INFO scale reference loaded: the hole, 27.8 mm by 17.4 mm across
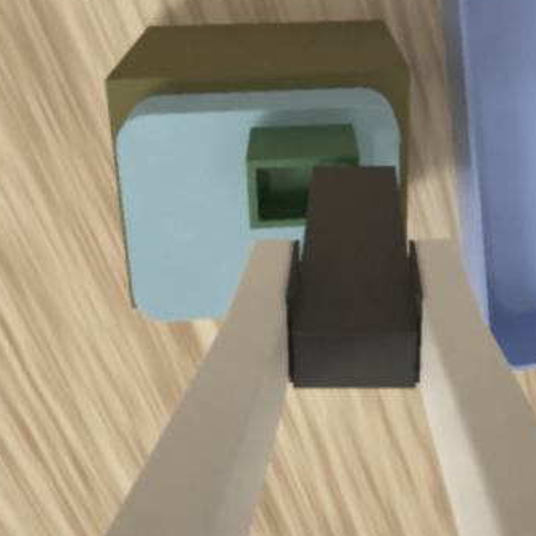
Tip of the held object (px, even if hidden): (354, 185)
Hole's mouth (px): (304, 193)
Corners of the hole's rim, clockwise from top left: (255, 168), (350, 164), (351, 216), (258, 221)
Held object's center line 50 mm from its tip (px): (354, 299)
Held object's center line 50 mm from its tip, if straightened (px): (375, 299)
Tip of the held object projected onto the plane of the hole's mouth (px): (351, 172)
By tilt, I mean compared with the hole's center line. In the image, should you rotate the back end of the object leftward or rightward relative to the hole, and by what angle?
Rightward, 5°
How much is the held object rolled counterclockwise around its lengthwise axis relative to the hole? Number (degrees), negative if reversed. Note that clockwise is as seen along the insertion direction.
0
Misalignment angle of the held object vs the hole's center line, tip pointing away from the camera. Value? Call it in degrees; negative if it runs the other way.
1
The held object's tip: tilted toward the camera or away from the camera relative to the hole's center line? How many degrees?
Away, 1°
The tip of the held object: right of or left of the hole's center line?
Right
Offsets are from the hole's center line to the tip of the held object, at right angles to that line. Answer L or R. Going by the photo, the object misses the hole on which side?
R
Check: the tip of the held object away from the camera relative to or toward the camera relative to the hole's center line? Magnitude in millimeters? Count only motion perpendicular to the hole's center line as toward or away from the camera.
Toward, 5 mm
